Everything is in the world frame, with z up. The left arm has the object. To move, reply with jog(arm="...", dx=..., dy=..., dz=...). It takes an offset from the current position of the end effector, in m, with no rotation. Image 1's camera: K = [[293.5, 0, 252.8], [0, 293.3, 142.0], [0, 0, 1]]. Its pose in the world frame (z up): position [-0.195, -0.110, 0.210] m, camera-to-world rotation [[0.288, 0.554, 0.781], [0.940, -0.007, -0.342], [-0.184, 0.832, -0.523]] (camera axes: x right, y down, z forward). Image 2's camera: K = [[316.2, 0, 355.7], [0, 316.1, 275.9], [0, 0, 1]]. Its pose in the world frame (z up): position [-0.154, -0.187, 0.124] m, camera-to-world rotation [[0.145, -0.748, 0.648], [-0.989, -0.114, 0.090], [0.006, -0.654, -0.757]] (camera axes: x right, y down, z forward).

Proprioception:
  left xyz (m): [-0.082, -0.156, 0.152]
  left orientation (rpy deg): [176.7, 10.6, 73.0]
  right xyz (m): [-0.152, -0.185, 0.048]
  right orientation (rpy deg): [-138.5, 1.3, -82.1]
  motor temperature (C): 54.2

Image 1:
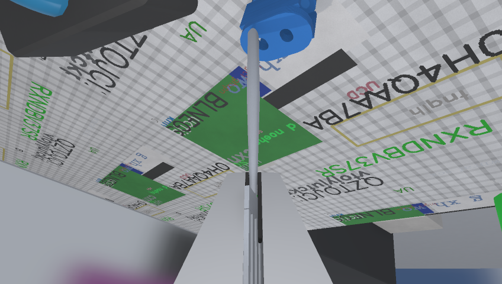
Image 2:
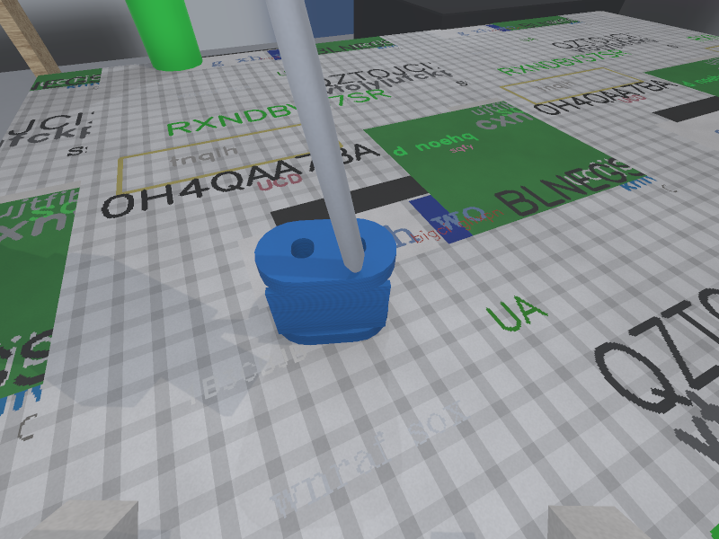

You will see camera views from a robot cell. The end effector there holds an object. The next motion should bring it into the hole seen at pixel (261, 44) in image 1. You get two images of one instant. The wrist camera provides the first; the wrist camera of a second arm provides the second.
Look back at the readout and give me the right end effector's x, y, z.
[-0.152, -0.185, 0.048]
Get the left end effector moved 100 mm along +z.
jog(arm="left", dx=0.000, dy=0.000, dz=0.100)
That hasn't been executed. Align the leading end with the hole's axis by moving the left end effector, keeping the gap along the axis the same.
jog(arm="left", dx=0.012, dy=0.002, dz=0.000)
